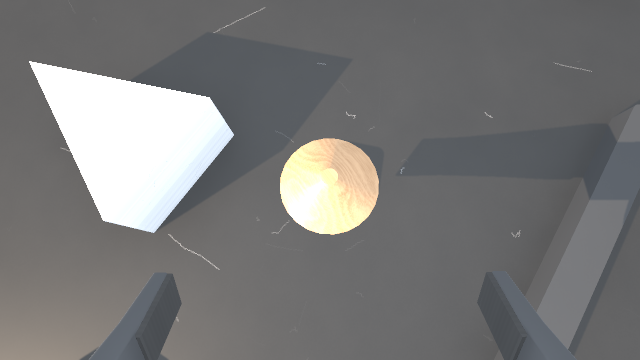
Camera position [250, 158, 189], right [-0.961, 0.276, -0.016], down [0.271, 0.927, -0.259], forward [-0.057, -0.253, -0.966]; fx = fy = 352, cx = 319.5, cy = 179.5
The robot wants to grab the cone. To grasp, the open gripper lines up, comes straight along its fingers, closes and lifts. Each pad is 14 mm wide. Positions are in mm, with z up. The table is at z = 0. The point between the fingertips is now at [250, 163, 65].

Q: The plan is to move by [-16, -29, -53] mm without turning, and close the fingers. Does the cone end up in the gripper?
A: No
